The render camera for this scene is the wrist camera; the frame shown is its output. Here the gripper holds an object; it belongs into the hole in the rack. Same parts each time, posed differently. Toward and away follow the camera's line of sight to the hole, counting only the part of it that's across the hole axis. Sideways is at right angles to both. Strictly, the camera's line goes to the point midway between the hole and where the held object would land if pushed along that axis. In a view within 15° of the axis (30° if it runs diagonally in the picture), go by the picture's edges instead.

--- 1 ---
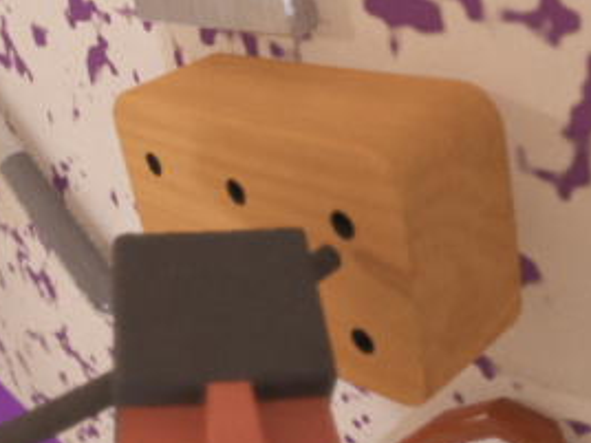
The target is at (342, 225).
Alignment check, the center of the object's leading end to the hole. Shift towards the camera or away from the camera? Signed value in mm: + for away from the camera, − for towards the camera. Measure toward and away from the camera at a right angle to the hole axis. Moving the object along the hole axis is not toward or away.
-2

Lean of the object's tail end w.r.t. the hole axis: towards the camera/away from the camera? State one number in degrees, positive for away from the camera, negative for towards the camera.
0

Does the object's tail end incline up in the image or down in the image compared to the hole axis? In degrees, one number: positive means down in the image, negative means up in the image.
0

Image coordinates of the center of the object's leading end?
(331, 256)

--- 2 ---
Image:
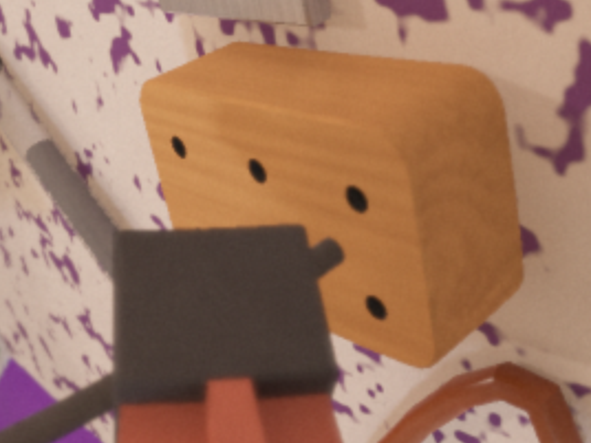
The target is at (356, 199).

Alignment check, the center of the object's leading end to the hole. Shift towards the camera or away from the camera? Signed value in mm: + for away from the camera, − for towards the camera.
5

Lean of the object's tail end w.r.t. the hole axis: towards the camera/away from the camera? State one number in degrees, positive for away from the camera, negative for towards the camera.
5

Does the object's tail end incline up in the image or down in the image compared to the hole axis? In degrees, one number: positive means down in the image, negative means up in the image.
1

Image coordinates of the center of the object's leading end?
(334, 249)

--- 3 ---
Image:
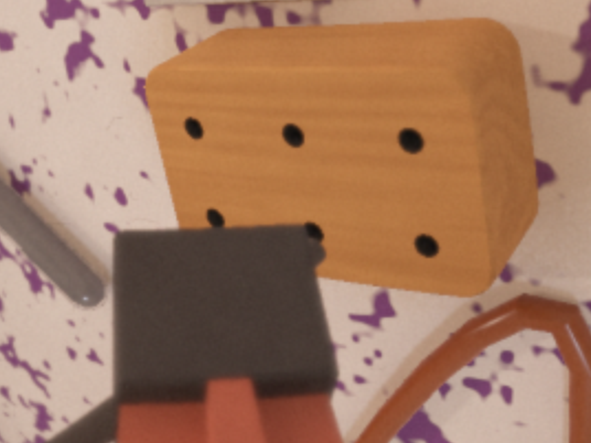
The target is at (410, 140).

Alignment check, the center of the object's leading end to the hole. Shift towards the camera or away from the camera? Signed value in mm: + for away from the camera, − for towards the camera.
-3

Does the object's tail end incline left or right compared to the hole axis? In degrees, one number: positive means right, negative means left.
-1

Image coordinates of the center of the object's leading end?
(313, 250)
